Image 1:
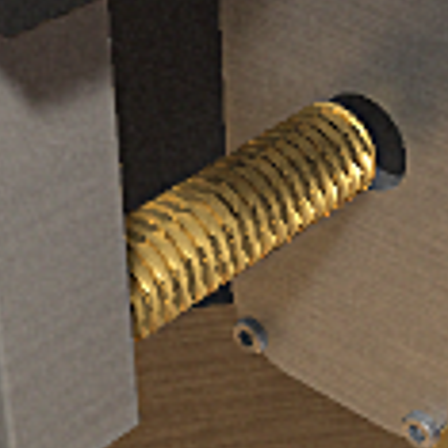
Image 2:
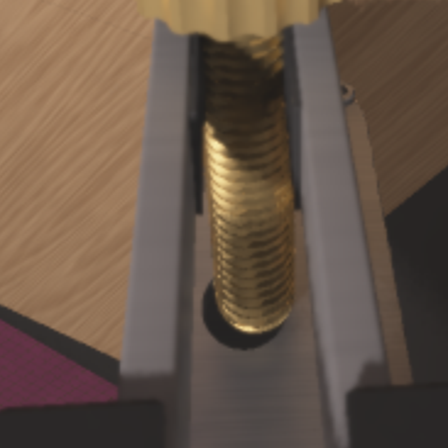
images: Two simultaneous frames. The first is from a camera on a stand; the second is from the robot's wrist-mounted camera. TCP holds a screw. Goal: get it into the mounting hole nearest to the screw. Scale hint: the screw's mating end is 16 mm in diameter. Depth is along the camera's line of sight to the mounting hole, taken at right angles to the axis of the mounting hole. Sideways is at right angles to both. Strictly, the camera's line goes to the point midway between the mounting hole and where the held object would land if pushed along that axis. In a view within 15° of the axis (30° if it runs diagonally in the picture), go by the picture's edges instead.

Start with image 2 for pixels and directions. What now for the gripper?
Shift the screw 2.3 mm to the left. Then push it straight in.

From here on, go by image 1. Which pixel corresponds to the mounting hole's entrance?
(364, 142)

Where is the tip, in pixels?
(339, 145)

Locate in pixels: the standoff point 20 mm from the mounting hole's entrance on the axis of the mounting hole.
(274, 198)

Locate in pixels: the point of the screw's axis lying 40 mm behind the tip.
(148, 267)

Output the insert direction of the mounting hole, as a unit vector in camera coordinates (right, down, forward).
[0.58, -0.39, 0.72]

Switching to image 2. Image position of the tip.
(255, 293)

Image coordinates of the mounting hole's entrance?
(244, 304)

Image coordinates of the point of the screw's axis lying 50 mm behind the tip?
(245, 101)

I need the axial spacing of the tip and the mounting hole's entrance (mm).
3.2 mm

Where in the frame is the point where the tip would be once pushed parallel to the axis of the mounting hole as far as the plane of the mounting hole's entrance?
(256, 304)

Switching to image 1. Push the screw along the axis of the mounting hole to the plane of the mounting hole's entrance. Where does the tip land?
(352, 137)
